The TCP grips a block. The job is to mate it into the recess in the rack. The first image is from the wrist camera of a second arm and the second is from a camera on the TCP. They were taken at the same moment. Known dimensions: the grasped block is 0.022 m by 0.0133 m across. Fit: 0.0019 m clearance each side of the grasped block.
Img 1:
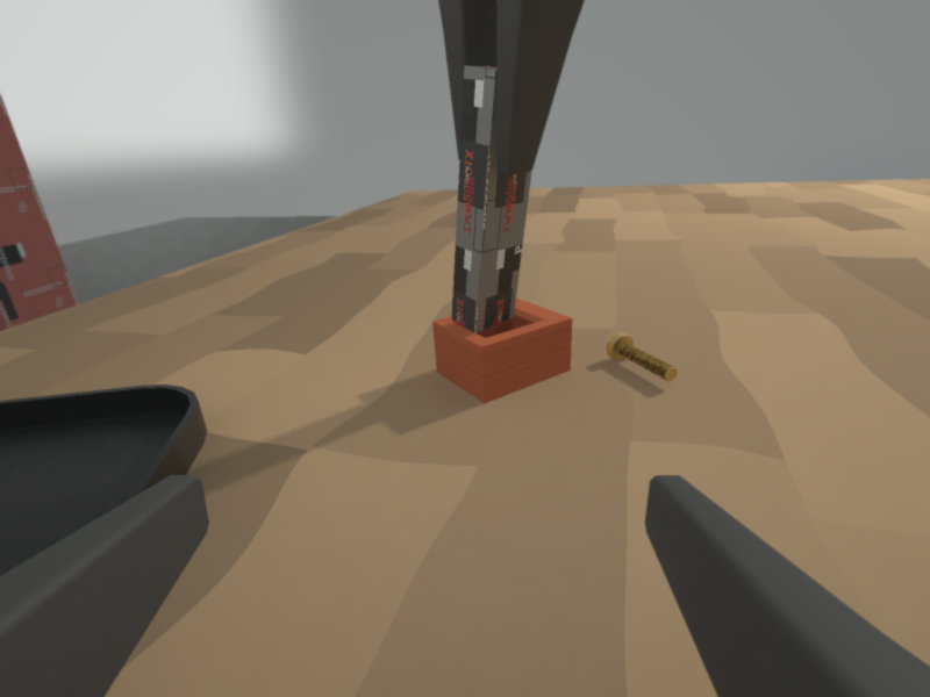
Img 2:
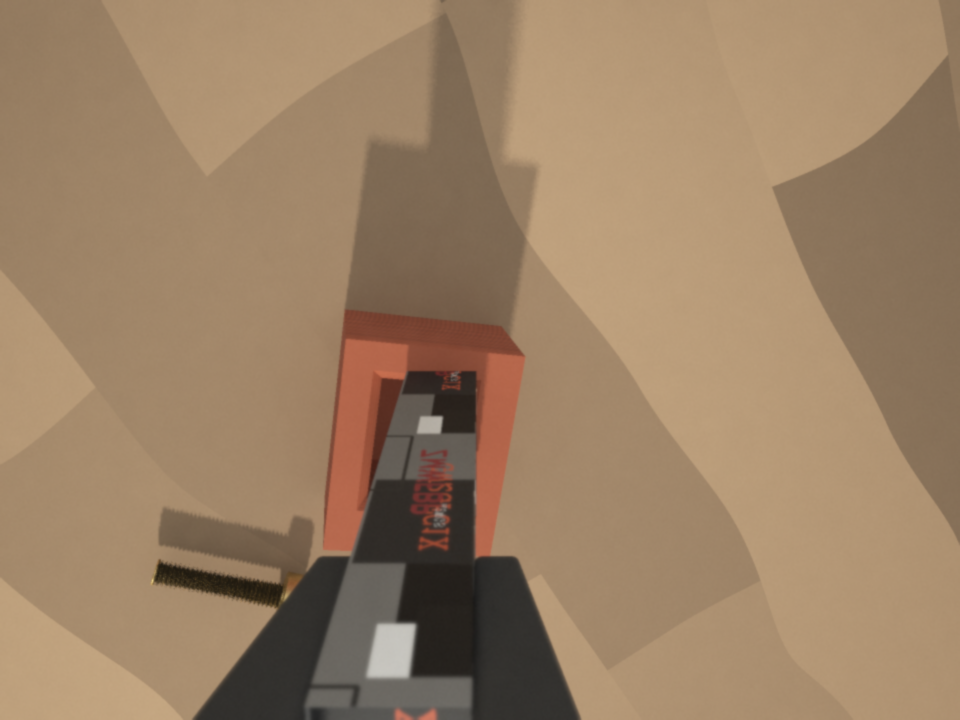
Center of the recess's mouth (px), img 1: (499, 321)
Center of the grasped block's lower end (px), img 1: (482, 318)
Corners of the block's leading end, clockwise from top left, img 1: (451, 320), (490, 305), (513, 317), (474, 333)
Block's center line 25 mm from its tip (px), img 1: (488, 259)
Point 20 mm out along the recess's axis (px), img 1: (498, 272)
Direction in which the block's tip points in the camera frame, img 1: [-0.06, 0.85, 0.52]
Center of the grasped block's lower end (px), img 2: (442, 424)
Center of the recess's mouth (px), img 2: (418, 446)
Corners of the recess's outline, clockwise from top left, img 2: (382, 381), (469, 388), (451, 506), (367, 502)
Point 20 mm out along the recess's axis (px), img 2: (429, 493)
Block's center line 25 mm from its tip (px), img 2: (435, 481)
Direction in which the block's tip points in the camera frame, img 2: [0.00, -0.29, 0.96]
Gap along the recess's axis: 1.5 mm
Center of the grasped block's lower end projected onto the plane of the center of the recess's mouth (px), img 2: (441, 421)
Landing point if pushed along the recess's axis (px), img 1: (483, 322)

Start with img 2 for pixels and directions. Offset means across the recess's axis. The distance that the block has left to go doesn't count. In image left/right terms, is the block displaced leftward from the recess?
No

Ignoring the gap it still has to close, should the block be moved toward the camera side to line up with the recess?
No

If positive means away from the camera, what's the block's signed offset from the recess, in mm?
-3.6 mm

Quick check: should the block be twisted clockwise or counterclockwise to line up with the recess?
clockwise

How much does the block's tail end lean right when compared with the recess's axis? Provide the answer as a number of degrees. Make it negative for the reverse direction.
-10

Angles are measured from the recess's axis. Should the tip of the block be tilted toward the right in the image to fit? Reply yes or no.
no

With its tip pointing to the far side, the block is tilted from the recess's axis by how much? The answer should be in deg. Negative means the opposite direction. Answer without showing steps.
3

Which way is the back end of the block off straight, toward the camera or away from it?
Toward the camera, by 3°.
